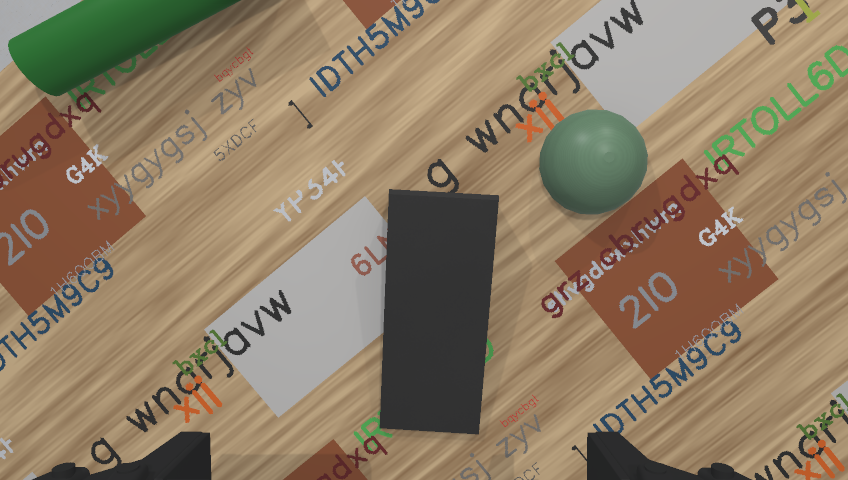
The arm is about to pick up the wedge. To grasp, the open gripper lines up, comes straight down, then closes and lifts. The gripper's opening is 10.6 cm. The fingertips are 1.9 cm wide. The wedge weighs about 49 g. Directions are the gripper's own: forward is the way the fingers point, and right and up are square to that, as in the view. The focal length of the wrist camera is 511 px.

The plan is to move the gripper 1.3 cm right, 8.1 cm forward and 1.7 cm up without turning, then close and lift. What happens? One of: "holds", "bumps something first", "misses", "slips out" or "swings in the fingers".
holds
